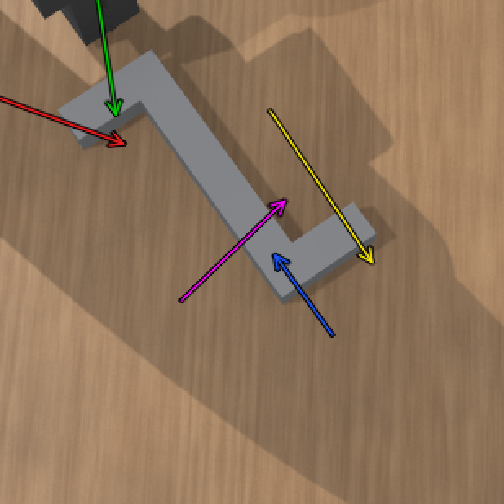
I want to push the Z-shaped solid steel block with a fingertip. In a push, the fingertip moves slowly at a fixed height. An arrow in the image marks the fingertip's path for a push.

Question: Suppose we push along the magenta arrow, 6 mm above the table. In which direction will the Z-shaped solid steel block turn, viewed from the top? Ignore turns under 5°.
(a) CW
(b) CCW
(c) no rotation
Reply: b
